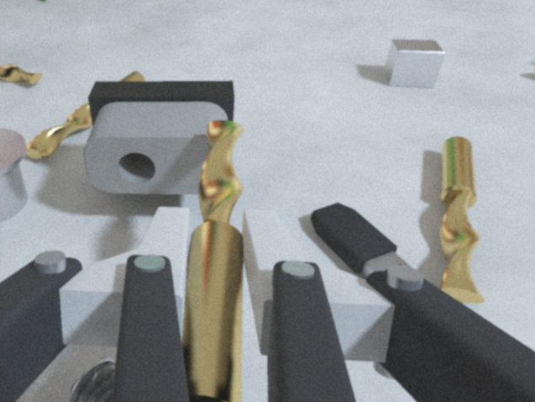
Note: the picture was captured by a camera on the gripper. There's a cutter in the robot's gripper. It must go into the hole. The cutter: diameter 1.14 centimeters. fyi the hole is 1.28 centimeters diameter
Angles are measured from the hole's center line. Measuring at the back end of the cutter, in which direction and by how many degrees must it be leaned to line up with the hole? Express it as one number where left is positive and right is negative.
-4°
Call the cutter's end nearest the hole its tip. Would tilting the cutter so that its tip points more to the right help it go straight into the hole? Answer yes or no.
no
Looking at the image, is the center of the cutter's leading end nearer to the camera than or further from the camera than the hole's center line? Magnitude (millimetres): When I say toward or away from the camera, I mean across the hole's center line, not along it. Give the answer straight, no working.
20.2 mm nearer
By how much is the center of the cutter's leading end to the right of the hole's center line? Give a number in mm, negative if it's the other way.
27.2
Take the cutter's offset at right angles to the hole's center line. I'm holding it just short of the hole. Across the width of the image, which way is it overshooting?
To the right.
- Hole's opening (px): (136, 168)
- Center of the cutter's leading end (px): (226, 127)
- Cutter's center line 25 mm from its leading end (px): (222, 176)
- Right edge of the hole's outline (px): (155, 170)
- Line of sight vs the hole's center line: 37°
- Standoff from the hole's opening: 2.4 mm
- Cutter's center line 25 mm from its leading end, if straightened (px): (229, 177)
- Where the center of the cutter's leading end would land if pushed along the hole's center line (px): (225, 123)
